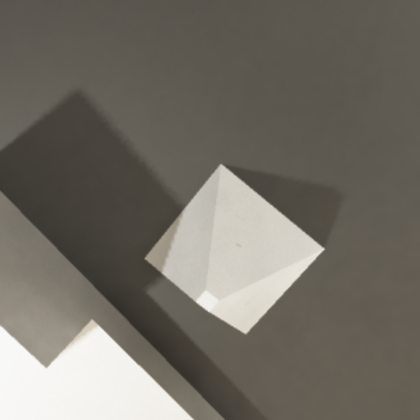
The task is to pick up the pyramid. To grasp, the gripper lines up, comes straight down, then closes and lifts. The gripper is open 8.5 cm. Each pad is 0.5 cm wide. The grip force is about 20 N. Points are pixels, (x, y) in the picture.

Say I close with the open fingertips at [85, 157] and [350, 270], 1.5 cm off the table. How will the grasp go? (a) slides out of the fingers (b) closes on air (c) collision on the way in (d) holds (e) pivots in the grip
a
